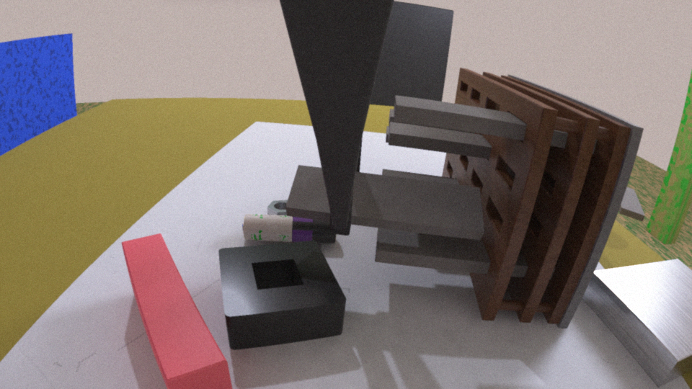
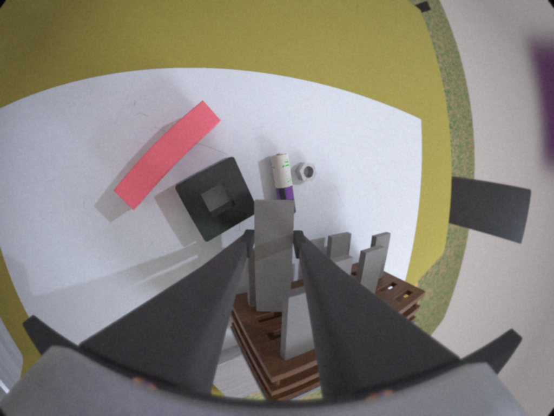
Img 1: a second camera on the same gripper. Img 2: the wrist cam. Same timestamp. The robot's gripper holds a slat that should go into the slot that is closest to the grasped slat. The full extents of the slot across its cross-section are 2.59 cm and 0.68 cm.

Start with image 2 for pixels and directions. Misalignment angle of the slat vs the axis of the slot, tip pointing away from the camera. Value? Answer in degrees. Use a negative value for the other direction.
0
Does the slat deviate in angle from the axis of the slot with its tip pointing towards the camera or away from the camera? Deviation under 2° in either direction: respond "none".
none
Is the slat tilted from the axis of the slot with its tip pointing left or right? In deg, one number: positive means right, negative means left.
0
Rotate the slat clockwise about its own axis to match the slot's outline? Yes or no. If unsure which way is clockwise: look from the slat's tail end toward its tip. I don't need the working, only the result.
no
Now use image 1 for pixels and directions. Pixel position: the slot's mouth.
(493,214)
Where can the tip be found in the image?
(480,213)
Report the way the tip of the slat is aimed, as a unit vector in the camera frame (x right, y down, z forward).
[0.99, 0.12, -0.06]
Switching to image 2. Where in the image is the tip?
(272,309)
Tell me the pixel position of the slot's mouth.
(272,315)
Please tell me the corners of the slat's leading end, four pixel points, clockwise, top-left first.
(257,306), (288,307), (289,312), (256,311)
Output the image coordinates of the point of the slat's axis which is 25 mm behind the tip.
(273,283)
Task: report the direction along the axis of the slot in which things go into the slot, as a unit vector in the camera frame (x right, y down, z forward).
[-0.02, 0.98, 0.20]
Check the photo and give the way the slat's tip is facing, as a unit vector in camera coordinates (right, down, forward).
[-0.02, 0.98, 0.20]
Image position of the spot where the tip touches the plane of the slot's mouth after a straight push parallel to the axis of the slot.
(272,315)
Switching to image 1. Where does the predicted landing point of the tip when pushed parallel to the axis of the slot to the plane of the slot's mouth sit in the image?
(493,214)
